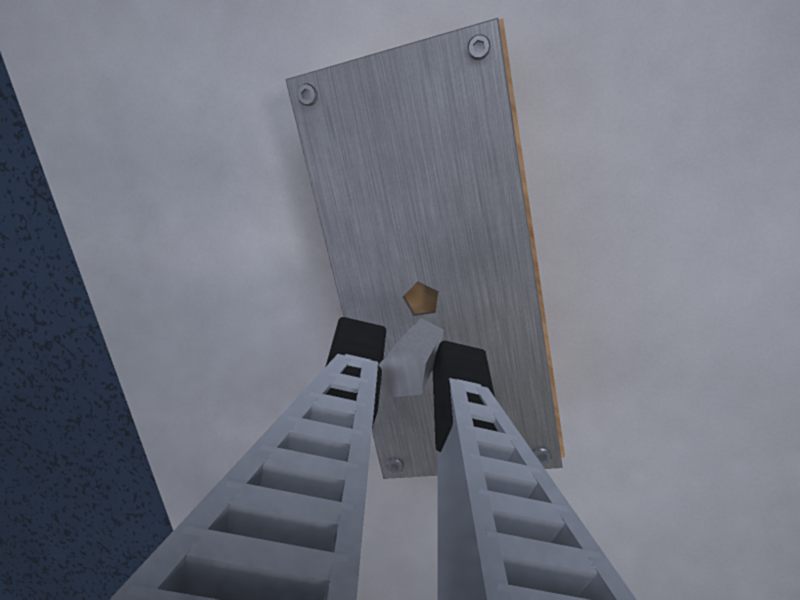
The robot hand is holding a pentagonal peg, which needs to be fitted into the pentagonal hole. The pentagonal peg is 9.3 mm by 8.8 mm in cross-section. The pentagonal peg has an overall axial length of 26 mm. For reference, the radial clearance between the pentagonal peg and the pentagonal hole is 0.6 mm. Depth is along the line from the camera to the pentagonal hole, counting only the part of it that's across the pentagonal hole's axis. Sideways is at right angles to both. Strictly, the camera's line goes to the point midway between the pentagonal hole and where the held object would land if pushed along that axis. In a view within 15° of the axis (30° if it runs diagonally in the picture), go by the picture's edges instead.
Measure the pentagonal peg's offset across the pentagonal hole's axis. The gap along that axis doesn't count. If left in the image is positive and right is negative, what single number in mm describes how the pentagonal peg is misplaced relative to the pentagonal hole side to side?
-5 mm

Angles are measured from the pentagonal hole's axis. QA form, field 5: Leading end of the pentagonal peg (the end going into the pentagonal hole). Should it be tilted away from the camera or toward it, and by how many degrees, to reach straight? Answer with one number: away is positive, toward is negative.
-5.5°

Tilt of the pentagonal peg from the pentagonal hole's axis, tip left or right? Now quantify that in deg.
right, 3.7°

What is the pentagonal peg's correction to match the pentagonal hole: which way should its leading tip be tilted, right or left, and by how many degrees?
Left, 3.7 degrees
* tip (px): (424, 338)
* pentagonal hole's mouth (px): (421, 299)
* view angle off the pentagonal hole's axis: 17.8°
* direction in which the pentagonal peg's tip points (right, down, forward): [0.21, -0.15, 0.97]
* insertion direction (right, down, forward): [0.19, -0.26, 0.95]
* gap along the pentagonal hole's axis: 28 mm
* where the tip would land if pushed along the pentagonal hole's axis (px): (437, 304)
